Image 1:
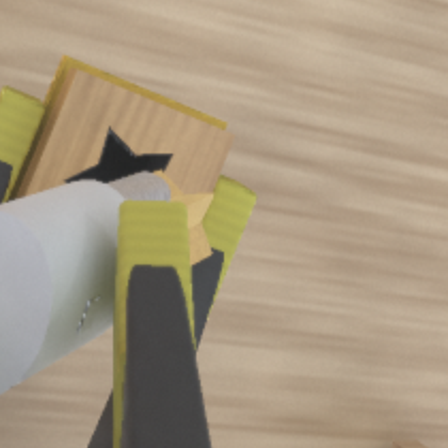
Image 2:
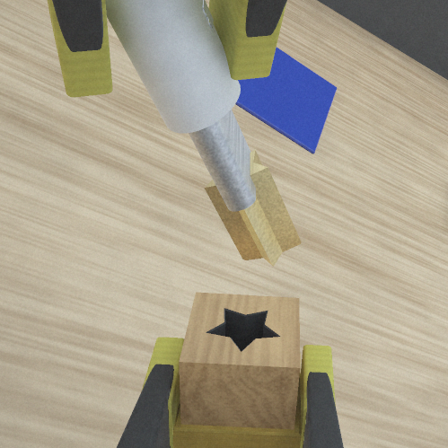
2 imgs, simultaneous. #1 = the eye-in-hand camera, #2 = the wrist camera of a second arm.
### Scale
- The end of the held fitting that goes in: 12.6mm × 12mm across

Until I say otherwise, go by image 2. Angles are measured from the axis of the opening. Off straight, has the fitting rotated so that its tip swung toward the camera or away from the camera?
Away from the camera
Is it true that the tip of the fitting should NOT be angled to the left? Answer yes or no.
no
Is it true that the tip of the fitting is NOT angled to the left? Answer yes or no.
yes
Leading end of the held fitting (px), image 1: (175, 219)
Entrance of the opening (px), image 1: (123, 185)
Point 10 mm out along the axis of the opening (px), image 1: (130, 191)
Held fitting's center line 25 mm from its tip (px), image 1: (108, 249)
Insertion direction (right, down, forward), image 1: [-0.10, 0.04, 0.99]
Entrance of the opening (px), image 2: (244, 327)
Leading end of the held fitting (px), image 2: (272, 246)
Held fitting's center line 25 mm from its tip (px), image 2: (224, 147)
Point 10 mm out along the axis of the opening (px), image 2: (245, 289)
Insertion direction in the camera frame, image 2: [-0.08, 0.86, 0.51]
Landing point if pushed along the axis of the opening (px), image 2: (267, 329)
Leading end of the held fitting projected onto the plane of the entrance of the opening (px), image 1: (155, 201)
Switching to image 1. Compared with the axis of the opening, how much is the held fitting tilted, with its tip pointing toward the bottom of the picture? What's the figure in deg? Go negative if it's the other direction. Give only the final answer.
-2
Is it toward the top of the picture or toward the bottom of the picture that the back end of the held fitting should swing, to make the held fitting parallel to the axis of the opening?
Up
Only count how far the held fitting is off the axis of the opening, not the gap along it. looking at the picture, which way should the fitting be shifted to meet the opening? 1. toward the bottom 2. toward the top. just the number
2
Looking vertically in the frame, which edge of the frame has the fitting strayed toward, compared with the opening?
The bottom edge
